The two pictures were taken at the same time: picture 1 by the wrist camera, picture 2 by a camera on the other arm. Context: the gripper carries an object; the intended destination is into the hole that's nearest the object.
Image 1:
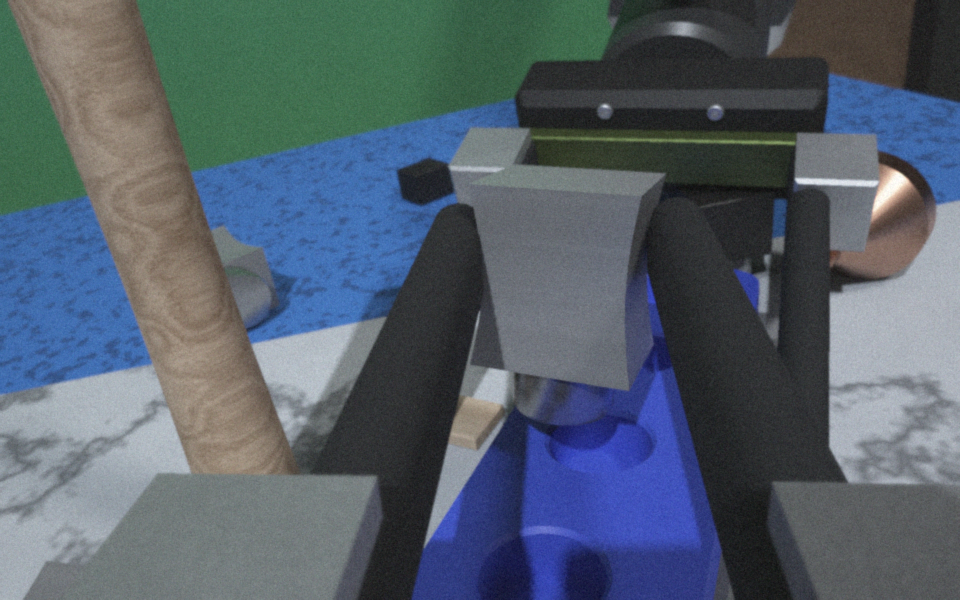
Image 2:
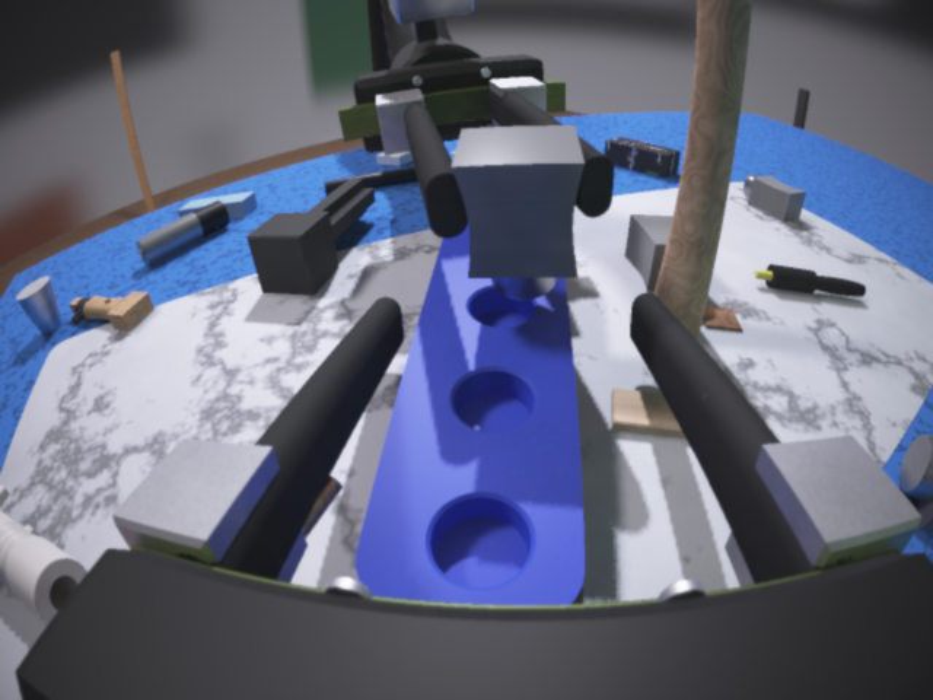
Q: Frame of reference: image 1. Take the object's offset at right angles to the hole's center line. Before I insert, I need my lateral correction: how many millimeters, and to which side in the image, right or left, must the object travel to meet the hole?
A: 7.4 mm, right
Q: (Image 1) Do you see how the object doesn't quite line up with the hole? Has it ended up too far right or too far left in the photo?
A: It's ended up too far left.
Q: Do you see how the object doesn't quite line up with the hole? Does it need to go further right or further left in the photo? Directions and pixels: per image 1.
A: It needs to go further right.
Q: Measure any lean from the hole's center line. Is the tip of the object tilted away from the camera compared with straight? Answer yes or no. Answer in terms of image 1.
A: no
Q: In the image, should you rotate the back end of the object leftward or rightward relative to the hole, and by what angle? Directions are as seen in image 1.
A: Leftward, 5°
